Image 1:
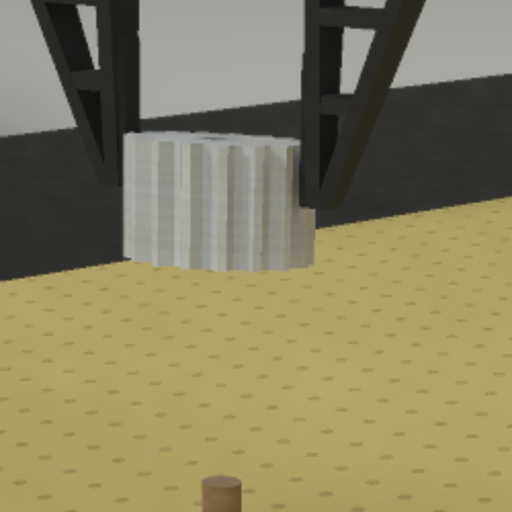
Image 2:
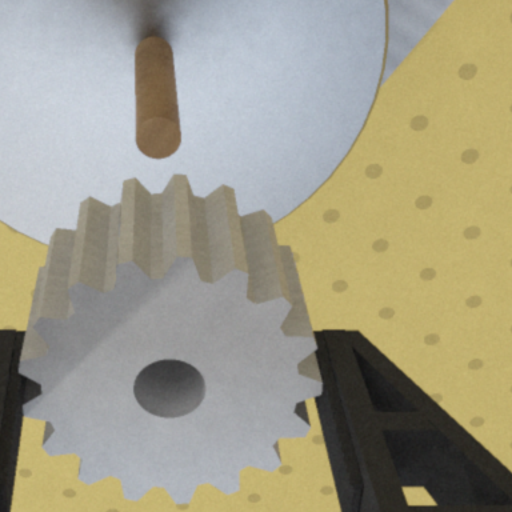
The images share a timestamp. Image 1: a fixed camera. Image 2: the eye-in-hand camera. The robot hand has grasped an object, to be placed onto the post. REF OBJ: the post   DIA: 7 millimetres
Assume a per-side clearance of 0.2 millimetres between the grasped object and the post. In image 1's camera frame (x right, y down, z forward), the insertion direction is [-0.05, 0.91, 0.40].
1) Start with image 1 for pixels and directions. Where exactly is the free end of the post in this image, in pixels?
(221, 481)
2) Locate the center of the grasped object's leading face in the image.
(219, 259)
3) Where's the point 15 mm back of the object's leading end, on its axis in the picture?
(220, 165)
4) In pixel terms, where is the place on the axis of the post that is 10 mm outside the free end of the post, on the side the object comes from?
(222, 425)
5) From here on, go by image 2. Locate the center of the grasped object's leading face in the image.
(167, 292)
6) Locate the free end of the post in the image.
(158, 138)
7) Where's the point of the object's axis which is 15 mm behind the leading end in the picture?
(169, 365)
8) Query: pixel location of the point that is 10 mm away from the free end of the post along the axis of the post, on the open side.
(160, 169)
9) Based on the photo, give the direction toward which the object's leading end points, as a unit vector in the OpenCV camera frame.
[0.02, -0.46, 0.89]
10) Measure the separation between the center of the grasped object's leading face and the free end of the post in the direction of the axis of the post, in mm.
38 mm
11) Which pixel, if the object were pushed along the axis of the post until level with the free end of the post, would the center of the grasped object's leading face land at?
(159, 149)
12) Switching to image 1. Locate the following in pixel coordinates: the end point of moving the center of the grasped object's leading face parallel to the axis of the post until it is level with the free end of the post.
(218, 484)
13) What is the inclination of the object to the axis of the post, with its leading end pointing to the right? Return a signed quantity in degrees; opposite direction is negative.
0
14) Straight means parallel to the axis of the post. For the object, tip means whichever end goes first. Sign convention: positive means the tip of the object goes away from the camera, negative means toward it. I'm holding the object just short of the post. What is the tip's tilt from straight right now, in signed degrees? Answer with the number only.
-4
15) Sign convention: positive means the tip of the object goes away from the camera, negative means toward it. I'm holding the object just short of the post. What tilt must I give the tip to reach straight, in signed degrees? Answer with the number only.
4
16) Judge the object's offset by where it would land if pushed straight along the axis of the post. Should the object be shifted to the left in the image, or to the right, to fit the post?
It should be shifted to the right.
